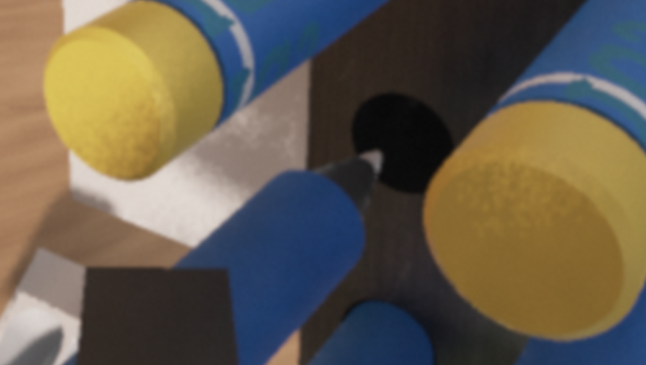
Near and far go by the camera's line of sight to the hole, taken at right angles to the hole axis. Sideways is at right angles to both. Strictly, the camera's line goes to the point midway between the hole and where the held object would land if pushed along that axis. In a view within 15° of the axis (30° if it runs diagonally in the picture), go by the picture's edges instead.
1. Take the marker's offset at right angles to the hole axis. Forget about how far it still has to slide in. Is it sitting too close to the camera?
Yes

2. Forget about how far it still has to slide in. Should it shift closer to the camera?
No

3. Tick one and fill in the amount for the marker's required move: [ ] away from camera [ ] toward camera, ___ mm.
Away from camera, 1.4 mm

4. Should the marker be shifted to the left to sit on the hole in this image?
No

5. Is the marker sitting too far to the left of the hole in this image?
Yes
